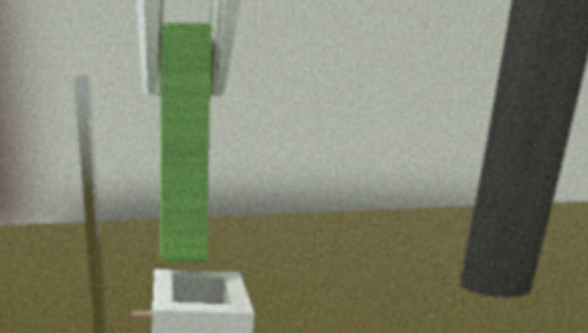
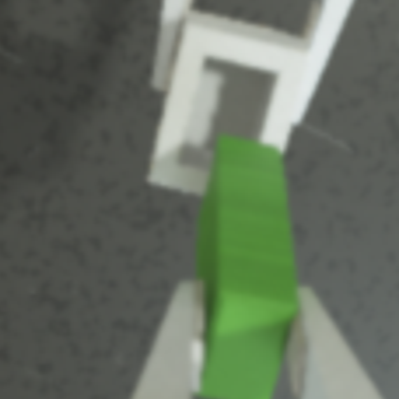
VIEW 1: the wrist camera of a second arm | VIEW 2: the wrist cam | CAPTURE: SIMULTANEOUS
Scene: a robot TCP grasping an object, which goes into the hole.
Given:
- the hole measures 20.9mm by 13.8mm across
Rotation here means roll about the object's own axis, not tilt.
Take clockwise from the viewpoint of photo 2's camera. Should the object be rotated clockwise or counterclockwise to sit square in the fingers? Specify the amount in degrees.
9 deg counterclockwise
